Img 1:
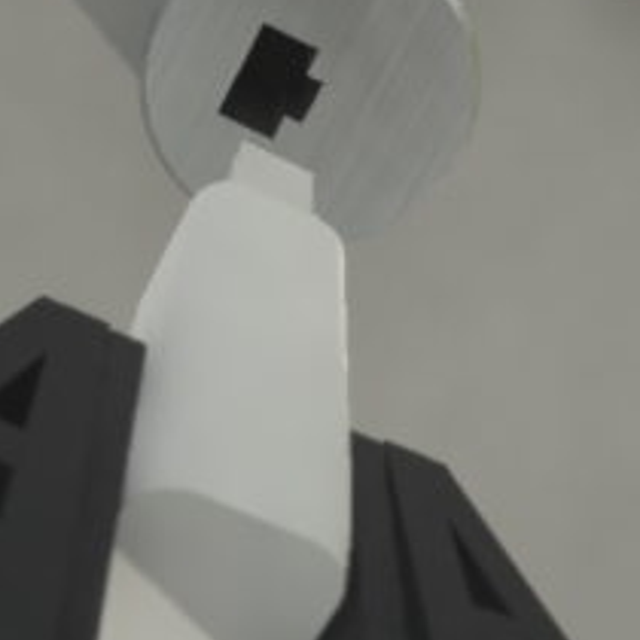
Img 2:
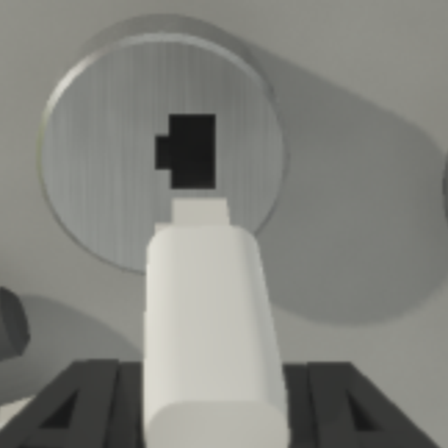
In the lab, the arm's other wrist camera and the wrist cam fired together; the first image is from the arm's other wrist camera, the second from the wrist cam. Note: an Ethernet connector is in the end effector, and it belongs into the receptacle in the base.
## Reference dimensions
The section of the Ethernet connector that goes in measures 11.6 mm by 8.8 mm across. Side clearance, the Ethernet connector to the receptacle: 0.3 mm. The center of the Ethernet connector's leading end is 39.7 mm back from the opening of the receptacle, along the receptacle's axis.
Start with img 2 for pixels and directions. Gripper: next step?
It's lined up and straight, so guide it straight in.
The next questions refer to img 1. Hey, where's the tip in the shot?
[249, 212]
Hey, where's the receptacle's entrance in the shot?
[267, 81]
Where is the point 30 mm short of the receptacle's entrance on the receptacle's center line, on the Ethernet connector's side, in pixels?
[254, 172]
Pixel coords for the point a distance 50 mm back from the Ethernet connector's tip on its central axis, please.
[200, 559]
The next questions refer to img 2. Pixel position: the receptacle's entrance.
[192, 151]
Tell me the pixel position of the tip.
[199, 242]
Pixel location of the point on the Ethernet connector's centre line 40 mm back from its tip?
[210, 392]
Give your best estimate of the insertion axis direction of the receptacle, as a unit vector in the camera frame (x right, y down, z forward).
[-0.01, -0.44, 0.90]
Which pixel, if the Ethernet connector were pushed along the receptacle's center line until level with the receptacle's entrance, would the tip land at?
[192, 150]
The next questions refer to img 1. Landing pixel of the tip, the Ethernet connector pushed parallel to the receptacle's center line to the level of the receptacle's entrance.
[267, 83]
